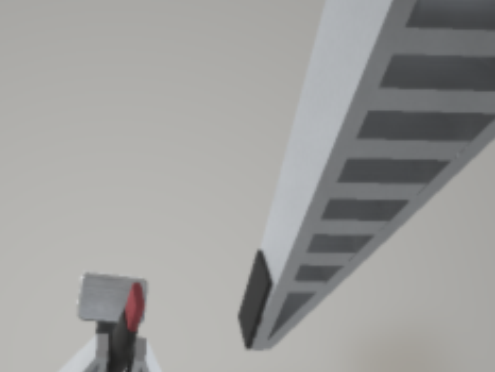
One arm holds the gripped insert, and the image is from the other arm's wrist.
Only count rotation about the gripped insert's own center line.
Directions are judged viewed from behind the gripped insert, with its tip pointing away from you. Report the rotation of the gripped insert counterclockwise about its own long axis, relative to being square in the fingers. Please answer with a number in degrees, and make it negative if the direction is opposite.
-9.9
